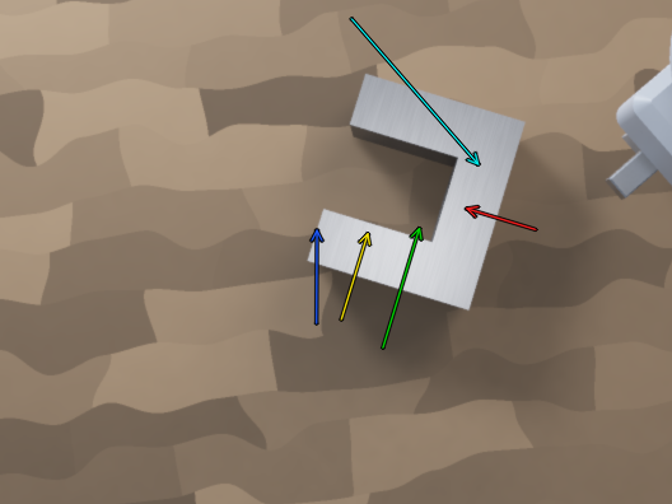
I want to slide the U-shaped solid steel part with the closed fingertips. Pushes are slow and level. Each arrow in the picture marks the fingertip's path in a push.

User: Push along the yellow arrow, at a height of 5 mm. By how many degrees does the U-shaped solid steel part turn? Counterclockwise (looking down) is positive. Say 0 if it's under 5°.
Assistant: -15
